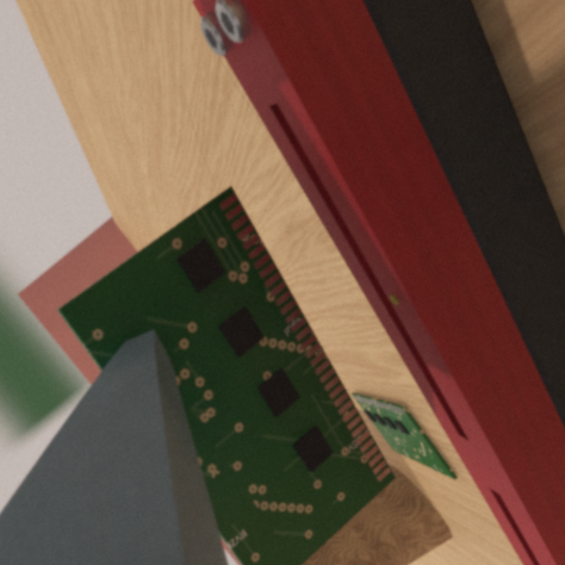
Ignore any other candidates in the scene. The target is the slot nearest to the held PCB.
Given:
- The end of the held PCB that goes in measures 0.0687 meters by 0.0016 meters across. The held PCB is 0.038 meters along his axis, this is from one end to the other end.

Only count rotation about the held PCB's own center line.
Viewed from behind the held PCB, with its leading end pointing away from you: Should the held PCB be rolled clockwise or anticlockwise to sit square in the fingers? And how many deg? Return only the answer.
clockwise, 13.4°
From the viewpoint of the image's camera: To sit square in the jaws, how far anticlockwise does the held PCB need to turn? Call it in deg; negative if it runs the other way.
-13.4
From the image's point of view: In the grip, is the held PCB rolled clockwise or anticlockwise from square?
anticlockwise
